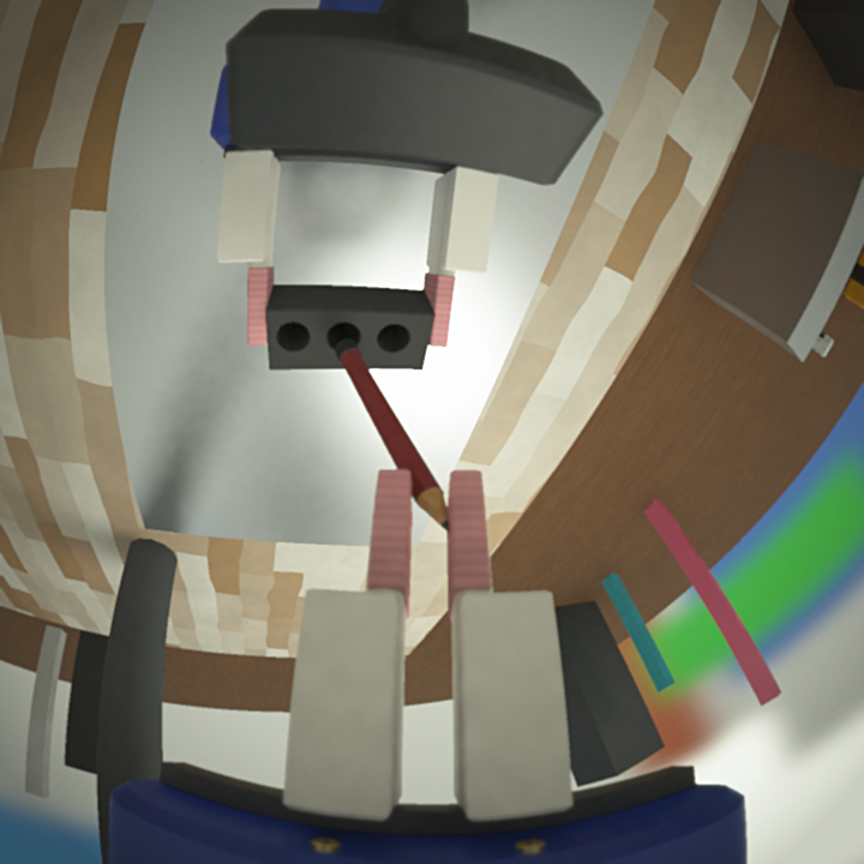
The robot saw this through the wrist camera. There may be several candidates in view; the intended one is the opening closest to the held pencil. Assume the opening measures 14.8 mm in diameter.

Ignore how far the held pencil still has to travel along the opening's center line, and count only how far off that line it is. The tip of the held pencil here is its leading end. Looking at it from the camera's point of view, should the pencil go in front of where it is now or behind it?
front
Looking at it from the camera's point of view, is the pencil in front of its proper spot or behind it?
behind
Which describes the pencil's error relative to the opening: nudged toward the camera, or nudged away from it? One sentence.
It's nudged away from the camera.
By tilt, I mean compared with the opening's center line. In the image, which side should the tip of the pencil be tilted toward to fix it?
Right
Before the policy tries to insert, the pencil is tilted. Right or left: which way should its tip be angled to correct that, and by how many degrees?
Right, 13 degrees
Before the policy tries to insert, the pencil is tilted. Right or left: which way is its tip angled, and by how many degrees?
Left, 13 degrees
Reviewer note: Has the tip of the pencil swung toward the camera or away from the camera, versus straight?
The tip has swung 2° away from the camera.
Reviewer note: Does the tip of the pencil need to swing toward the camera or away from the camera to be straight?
The tip needs to swing 2° toward the camera.
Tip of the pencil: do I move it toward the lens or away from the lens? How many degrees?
Toward the lens, 2°
